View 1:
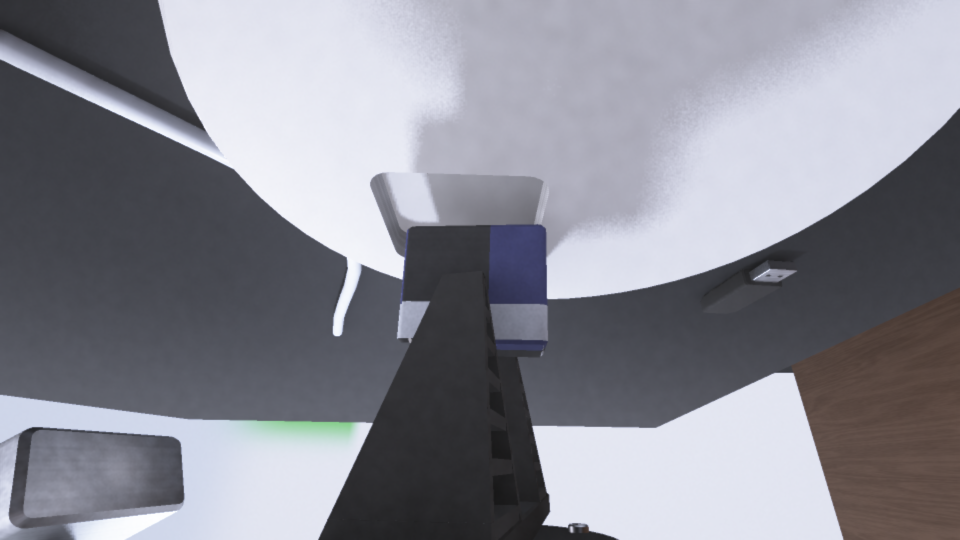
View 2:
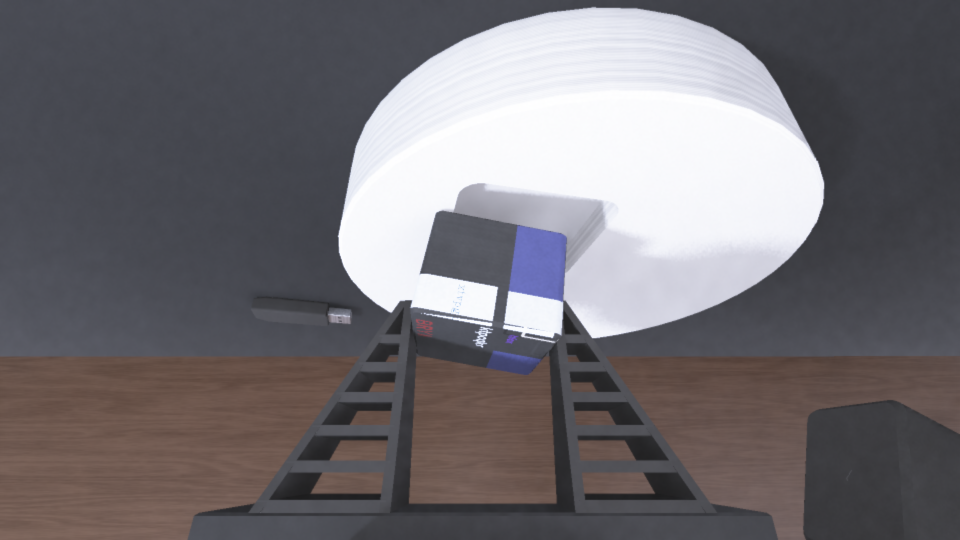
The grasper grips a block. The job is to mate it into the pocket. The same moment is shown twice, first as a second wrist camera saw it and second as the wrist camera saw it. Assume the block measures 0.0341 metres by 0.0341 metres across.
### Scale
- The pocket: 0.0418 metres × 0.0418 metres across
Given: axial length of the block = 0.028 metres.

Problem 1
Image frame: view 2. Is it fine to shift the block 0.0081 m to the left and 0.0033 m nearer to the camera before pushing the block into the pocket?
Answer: No. That move goes the wrong way. Swing the block's back end 8.9° to the right and 2.5° further from the camera, pivoting on its leading end. Turn it 6.4° clockwise, as seen from its back end. Shift the block 0.0081 m to the right and 0.0033 m nearer to the camera. Then guide it straight in.

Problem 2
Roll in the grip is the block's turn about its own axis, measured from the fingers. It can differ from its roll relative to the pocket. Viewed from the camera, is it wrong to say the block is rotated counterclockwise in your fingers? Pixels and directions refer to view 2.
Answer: Yes

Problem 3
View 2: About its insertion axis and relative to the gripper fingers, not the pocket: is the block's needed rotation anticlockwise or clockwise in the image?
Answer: anticlockwise

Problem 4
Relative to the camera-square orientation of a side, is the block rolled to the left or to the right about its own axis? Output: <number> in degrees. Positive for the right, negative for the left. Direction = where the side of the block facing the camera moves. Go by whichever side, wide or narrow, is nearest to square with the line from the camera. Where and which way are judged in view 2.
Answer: 2.7
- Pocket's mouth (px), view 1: [462, 225]
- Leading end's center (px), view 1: [482, 248]
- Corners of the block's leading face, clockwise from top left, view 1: [409, 226], [542, 224], [539, 265], [438, 266]
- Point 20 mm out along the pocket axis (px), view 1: [457, 294]
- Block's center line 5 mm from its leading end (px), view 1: [481, 265]
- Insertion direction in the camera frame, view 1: [0.03, -0.90, 0.43]
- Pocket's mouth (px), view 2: [521, 238]
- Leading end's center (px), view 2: [493, 254]
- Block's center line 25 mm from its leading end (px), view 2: [480, 335]
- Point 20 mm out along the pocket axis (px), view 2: [525, 303]
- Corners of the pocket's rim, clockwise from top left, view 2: [461, 179], [627, 203], [561, 278], [439, 266]
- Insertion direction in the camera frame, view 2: [-0.01, -0.89, 0.46]
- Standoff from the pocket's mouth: 0.0030 m
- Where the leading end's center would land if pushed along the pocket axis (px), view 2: [493, 246]
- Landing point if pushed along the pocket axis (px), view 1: [482, 239]
